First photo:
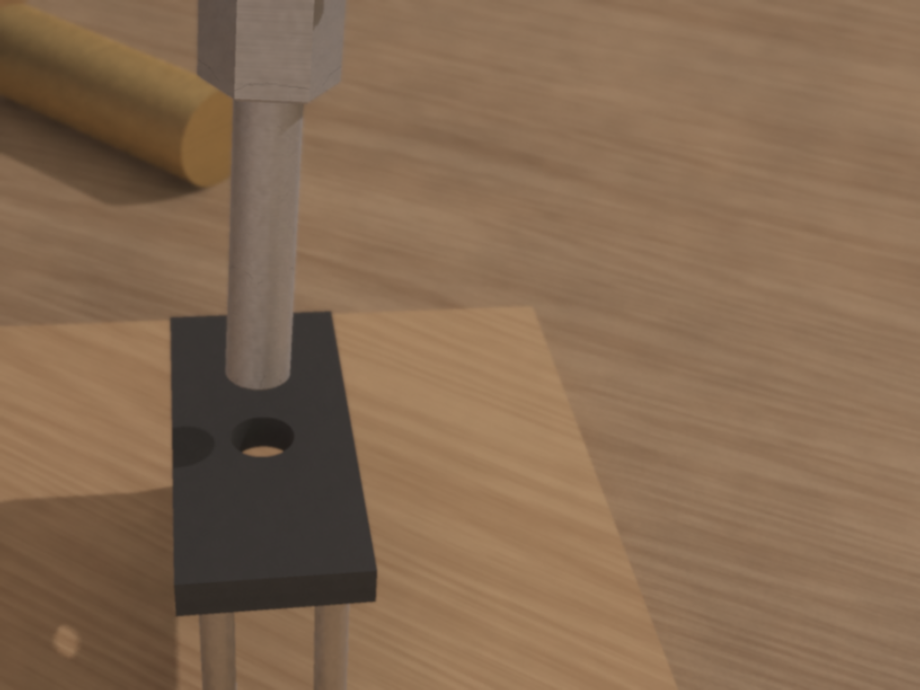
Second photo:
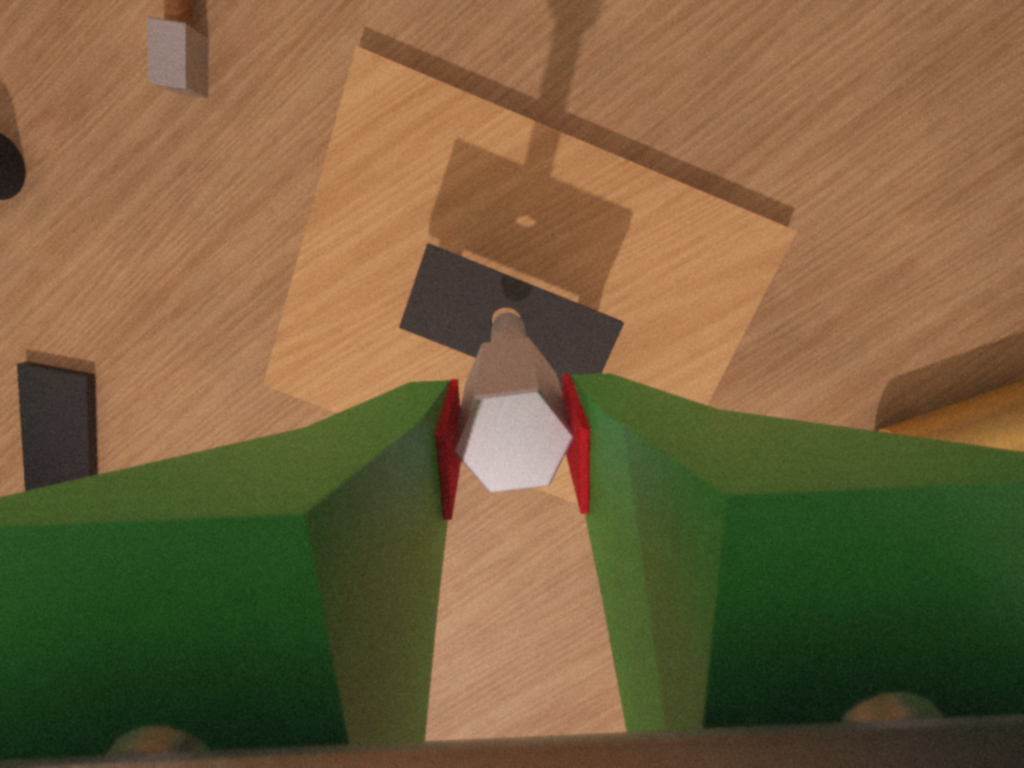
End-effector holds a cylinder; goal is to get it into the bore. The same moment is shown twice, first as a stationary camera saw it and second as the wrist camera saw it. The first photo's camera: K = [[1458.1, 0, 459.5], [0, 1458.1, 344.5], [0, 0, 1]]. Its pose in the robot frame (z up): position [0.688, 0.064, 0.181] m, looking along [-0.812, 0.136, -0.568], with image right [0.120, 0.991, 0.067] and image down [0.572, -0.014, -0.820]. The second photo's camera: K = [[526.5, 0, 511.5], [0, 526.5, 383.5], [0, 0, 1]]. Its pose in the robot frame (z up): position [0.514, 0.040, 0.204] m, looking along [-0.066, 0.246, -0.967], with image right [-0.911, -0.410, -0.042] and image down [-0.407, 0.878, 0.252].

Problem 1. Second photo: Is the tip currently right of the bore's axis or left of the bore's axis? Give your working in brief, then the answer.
Tip at [508, 328], bore at [506, 323]
Gap along the axis ≈ 10.7 mm
Pushed straight in, it lands at [509, 323]
Its miss has a component of 3.9 px right
Scale that way ≈ 3.22 px/mm
Offset = 3.9 / 3.22 = 1.2 mm
=> right
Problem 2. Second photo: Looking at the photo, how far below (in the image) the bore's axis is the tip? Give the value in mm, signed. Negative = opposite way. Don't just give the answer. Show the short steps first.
Tip at [508, 328], bore at [506, 323]
Gap along the axis ≈ 10.7 mm
Pushed straight in, it lands at [509, 323]
Its miss has a component of 0.4 px up in the image
Scale that way ≈ 3.22 px/mm
Offset = 0.4 / 3.22 = 0.1 mm
=> -0.1
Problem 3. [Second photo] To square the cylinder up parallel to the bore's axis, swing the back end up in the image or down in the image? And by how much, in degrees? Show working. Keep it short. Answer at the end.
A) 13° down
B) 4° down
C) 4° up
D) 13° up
Tip at [508, 328]
50 mm back along its center line: [510, 384]
If it were straight, that would be at [495, 365]
The difference has a component of 18.8 px down in the image
At about 4.88 px/mm, that's 18.8 / 4.88 = 3.9 mm
Its back end leans asin(3.9 / 50) = 4° that way, so its tip points up in the image
=> C
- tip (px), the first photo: [257, 375]
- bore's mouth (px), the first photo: [262, 436]
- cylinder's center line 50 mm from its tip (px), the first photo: [270, 51]
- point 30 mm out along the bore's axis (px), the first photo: [260, 268]
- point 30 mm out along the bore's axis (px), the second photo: [499, 339]
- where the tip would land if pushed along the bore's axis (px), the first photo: [258, 432]
